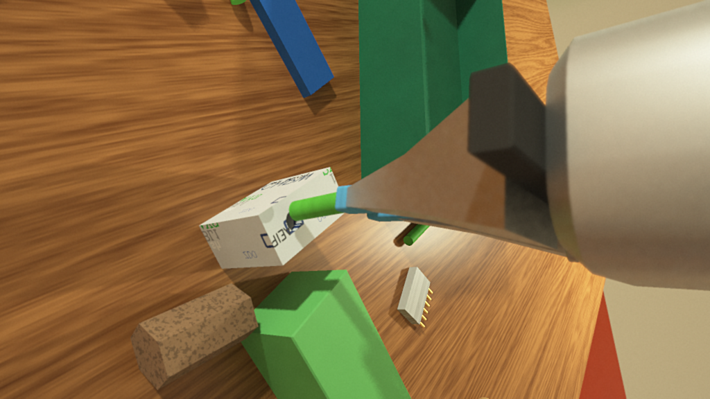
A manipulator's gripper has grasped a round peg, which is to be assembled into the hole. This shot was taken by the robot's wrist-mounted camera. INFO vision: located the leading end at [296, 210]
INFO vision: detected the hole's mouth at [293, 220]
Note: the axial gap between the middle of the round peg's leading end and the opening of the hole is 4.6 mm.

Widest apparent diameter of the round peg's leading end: 20 px
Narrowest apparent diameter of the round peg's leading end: 15 px
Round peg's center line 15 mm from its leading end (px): [327, 204]
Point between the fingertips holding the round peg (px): [359, 205]
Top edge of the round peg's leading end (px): [294, 200]
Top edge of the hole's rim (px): [292, 210]
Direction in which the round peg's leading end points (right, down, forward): [-0.77, 0.15, 0.62]
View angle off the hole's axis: 43°
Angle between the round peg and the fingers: 5°
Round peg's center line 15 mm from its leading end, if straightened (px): [327, 205]
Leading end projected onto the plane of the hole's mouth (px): [287, 212]
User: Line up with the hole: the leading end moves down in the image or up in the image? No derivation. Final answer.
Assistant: Down
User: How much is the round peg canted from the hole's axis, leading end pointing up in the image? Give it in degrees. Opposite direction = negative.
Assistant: -1
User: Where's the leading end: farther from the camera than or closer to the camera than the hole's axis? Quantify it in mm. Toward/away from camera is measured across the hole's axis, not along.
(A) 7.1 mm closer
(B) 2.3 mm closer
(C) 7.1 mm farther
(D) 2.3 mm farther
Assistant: B
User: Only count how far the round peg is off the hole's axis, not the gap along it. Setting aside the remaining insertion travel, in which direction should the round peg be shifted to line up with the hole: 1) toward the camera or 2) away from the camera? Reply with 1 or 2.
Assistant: 2
